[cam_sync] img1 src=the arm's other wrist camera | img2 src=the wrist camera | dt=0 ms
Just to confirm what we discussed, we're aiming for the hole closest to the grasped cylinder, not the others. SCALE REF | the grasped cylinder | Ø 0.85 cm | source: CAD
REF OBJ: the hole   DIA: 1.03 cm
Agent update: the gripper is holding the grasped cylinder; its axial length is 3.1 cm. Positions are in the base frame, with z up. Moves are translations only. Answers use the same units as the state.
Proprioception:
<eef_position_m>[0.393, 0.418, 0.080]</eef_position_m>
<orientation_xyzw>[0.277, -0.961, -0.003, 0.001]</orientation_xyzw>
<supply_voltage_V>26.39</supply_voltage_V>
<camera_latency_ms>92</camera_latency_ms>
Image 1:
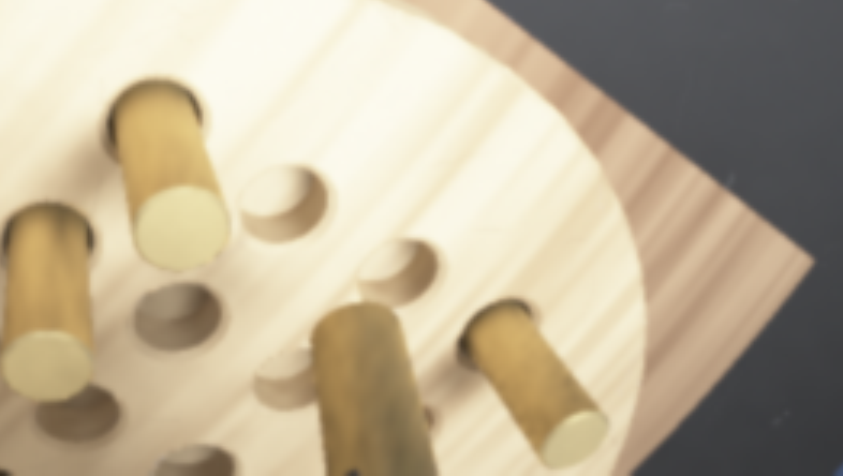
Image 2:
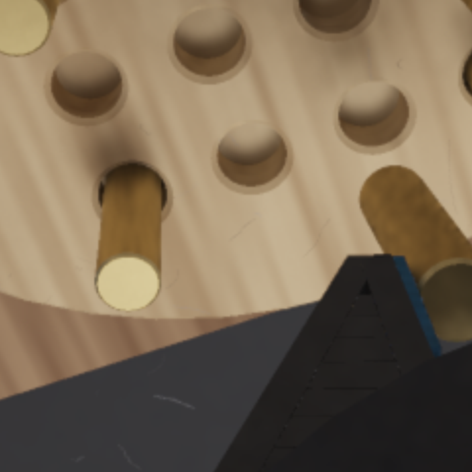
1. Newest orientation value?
[0.277, -0.961, -0.003, 0.001]

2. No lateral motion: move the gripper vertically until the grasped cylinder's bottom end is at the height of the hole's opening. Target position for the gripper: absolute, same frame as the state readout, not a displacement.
[0.393, 0.418, 0.057]

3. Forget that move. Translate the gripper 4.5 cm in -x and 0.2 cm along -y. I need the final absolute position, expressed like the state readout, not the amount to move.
[0.348, 0.416, 0.080]
